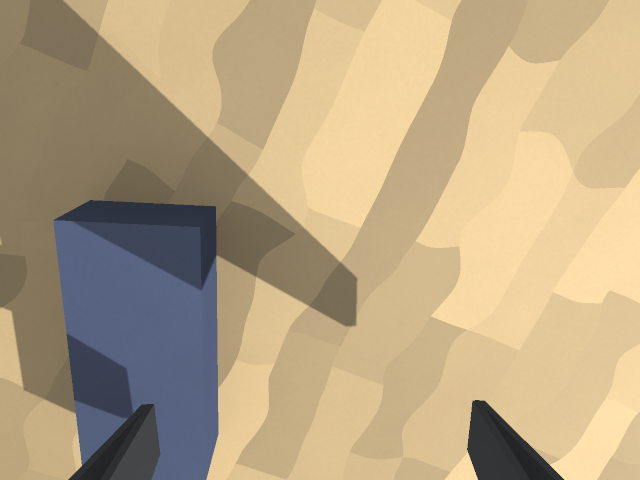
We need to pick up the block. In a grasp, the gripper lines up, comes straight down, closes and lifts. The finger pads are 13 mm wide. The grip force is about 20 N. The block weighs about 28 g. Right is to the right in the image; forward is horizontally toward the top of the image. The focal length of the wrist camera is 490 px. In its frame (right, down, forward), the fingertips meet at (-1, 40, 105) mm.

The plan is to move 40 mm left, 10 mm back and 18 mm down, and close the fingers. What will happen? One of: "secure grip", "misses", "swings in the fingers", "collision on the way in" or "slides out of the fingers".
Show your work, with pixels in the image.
Open fingertips: (25, 415) and (290, 412)
Their height above the table: 5 mm
Way in: clear.
The fingers overlap it by 12 mm from their tips.
Width at the pads: 29 mm
Once gripped, the pads press on it head-on.
Weight: about 28 g
Center of mass: (149, 344), 22 mm horizontally from the middle of where it's gripped
The pads can hold that.
Answer: secure grip

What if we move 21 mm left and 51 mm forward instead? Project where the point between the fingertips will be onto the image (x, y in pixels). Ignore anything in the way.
(197, 193)

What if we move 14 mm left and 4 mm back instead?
(248, 444)
